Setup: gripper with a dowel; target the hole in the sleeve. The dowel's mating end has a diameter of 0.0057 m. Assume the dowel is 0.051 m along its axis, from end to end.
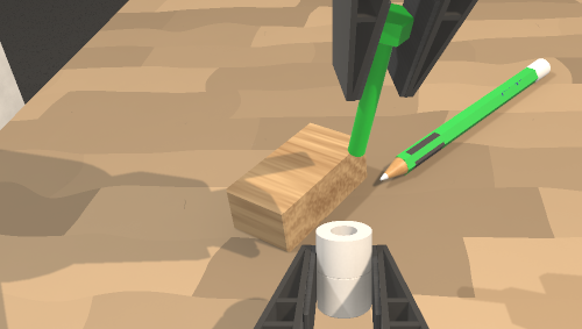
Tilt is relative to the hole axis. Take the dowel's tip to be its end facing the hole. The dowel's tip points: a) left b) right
a

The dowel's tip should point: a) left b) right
b

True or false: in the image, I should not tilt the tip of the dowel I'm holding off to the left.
True

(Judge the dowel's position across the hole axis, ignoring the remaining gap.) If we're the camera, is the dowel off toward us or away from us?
away from us

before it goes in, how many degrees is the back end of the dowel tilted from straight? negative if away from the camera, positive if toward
+28°

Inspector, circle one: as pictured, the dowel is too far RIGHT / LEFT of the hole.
Right
